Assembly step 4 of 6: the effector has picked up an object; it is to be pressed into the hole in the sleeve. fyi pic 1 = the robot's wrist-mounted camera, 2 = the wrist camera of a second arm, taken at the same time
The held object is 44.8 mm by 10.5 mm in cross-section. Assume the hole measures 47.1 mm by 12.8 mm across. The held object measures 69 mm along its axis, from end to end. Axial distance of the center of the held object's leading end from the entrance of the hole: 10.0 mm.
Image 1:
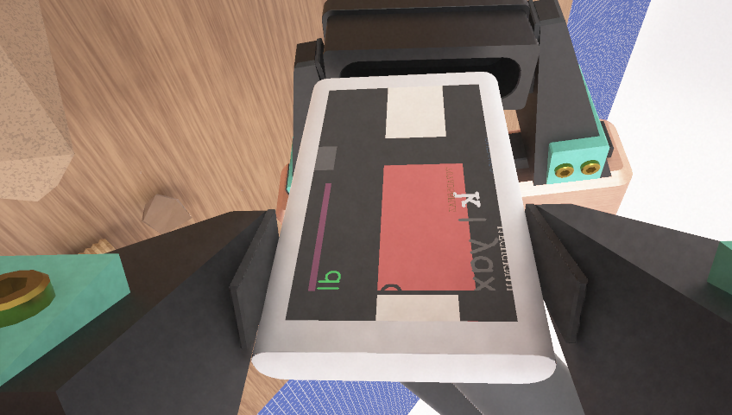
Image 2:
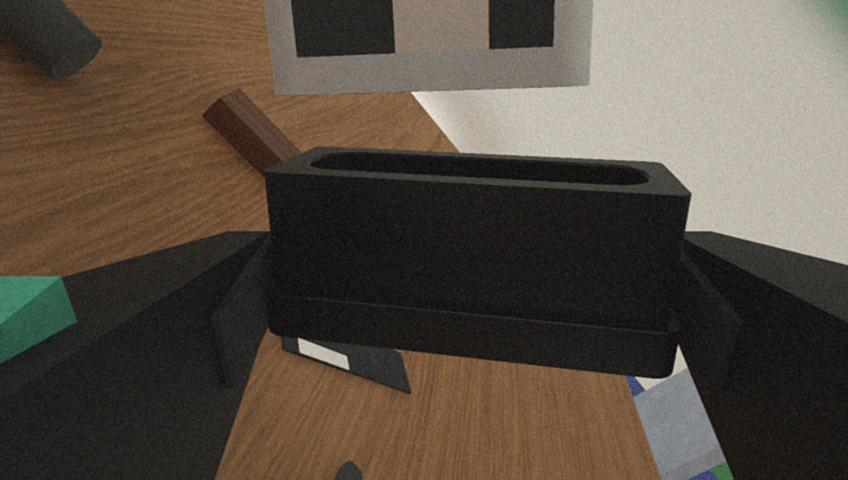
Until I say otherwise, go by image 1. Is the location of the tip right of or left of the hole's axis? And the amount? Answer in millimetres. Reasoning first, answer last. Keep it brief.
Tip at (403, 93), hole at (429, 81)
Gap along the axis ≈ 10.0 mm
Pushed straight in, it lands at (402, 69)
Its miss has a component of 25.6 px left
Scale that way ≈ 3.85 px/mm
Offset = 25.6 / 3.85 = 6.6 mm
Answer: Left, 6.6 mm
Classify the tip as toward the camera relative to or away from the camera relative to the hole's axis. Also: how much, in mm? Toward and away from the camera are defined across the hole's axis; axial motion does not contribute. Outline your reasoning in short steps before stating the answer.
Image 1: tip at (403, 93), hole at (429, 81)
Image 2: tip at (428, 89), hole at (472, 166)
Let g be the gap along the axis, d the offset away from image 1's camera, and s the offset to the right in image 1
s ≈ -6.7 mm
In image 1 it looks 1.8 mm out along the axis: 0.58 g + 0.81 d + 0.04 s = 1.8
In image 2 it looks 10.8 mm out along the axis: 0.98 g - 0.21 d = 10.8
Solving: g = 10.0 mm, d = -4.6 mm
Answer: Toward, 4.6 mm
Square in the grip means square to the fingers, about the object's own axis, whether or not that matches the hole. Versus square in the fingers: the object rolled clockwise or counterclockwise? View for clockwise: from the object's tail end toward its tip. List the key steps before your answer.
Across its tip, its midline runs from (314, 97) to (497, 89)
Square in the fingers, that would run from (313, 93) to (496, 94)
So it's rolled about 3° counterclockwise
Answer: Counterclockwise
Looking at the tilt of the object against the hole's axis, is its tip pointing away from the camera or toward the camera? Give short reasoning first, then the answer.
Tip at (403, 93)
50 mm back along its center line: (401, 262)
If it were straight, that would be at (416, 267)
The difference has a component of 5.0 px toward the camera
At about 3.11 px/mm, that's 5.0 / 3.11 = 1.6 mm
Its tail end leans asin(1.6 / 50) = 2° that way, so its tip points away from the camera
Answer: Away
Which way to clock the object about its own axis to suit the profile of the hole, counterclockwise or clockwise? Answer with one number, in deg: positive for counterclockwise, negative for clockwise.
-3
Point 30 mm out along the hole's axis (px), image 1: (439, 161)
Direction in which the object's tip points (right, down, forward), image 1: [0.05, -0.75, 0.65]
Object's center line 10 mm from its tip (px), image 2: (425, 14)
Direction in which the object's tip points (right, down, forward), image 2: [0.04, 0.95, 0.31]
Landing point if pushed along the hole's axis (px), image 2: (427, 158)
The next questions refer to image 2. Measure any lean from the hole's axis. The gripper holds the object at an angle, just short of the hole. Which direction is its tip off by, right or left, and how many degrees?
Right, 3 degrees
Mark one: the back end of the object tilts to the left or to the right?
left
